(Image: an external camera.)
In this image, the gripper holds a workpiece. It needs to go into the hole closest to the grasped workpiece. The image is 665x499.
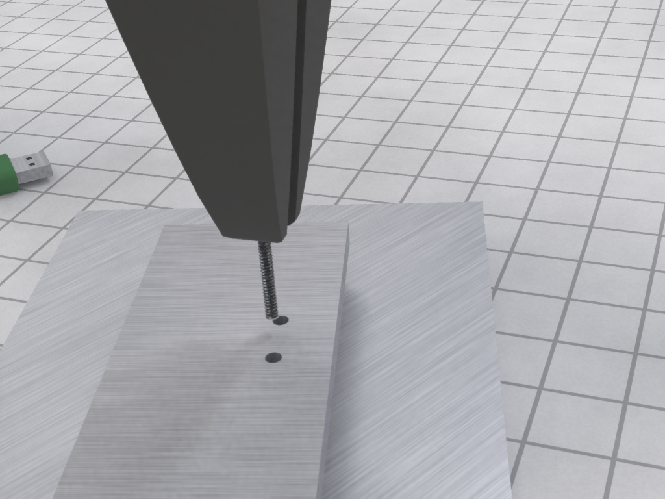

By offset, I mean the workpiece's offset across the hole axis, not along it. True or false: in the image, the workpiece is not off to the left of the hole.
False
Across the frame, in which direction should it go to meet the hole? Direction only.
right
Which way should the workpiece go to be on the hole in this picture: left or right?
right
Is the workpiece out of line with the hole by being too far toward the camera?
Yes
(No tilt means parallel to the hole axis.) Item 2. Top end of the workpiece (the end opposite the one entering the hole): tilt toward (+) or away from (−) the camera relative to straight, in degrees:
-15°
